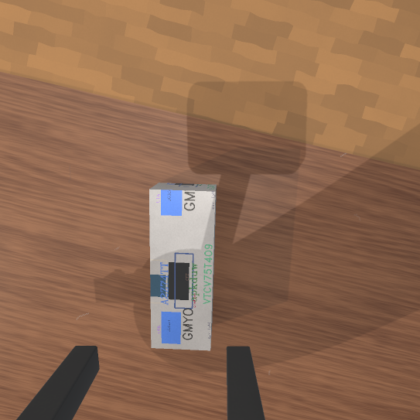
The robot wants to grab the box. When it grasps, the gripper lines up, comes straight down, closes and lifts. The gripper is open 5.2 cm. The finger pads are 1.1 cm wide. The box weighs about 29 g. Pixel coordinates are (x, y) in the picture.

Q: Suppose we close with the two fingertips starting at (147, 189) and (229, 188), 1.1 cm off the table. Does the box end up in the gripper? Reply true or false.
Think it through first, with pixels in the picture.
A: Way in: clear.
The fingers overlap it by 1.8 cm from their tips.
Width at the pads: 3.8 cm
Once gripped, the pads press on it head-on.
Weight: about 29 g
Center of mass: (184, 265), 5.0 cm horizontally from the middle of where it's gripped
The pads can hold that.
Answer: true
